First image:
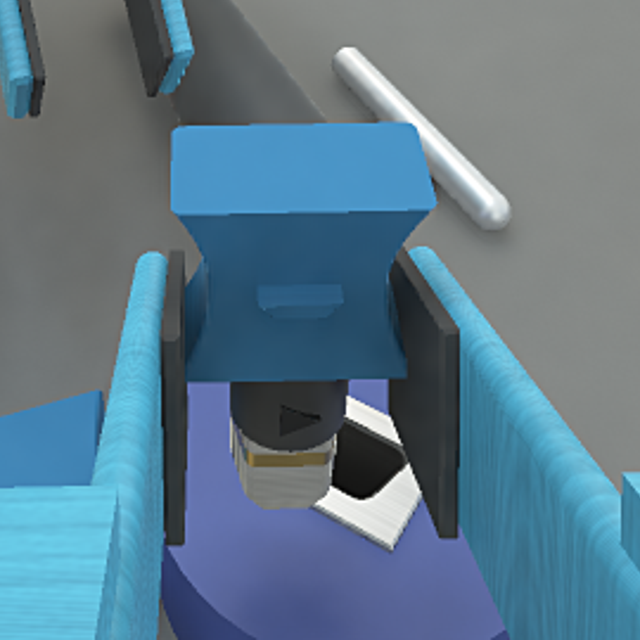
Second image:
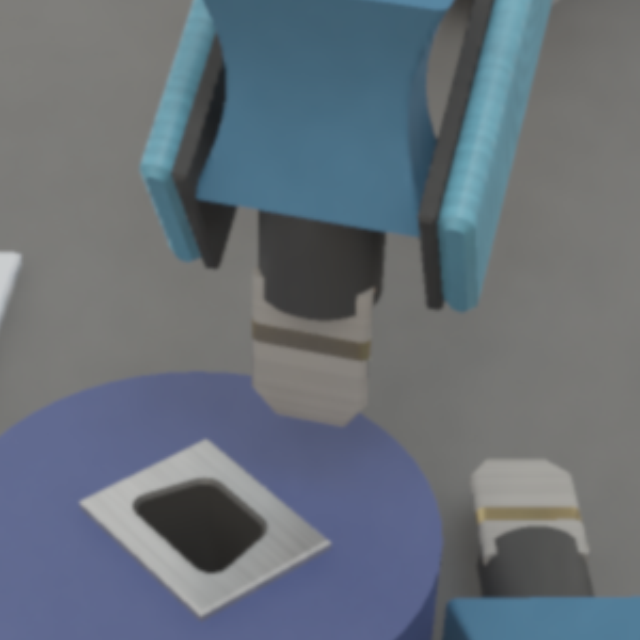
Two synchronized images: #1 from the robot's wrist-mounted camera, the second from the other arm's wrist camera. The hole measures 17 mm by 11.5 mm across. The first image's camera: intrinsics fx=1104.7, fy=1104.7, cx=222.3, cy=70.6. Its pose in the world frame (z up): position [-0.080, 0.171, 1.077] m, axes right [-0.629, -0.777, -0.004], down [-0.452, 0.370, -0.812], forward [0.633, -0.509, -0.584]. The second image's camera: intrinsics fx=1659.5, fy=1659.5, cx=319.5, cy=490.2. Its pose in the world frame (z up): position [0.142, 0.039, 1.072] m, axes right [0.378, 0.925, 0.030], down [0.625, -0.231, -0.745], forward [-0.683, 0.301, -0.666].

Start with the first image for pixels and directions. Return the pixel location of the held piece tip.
(283, 489)
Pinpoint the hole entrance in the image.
(345, 454)
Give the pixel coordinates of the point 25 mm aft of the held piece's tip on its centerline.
(289, 375)
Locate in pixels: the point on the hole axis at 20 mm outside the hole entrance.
(353, 371)
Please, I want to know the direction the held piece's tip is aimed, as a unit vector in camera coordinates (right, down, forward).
[0.00, 0.81, 0.58]
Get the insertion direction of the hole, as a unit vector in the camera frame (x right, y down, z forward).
[0.00, 0.81, 0.58]
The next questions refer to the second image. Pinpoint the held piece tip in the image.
(315, 405)
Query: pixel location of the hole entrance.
(204, 520)
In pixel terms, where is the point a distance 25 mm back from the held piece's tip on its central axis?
(321, 244)
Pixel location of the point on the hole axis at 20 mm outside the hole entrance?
(201, 400)
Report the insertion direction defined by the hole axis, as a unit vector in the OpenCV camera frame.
[-0.03, 0.75, 0.67]
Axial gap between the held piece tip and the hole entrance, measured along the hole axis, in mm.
11 mm
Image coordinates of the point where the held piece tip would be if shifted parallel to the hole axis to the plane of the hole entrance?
(313, 471)
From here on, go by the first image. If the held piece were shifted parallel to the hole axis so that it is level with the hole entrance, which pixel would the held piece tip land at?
(281, 534)
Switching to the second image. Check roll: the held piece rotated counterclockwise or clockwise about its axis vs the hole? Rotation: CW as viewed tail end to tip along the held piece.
counterclockwise
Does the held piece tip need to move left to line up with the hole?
yes
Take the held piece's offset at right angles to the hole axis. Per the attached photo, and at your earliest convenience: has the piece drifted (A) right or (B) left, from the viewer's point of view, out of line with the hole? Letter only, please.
A
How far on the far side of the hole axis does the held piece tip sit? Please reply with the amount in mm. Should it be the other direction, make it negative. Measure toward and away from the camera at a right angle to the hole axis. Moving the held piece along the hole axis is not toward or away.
10
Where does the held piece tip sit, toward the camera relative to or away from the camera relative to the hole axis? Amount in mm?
10 mm away
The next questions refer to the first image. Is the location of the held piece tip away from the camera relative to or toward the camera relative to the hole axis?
toward
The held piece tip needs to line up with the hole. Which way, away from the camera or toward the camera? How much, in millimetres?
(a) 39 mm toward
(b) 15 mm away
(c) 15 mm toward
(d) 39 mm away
b
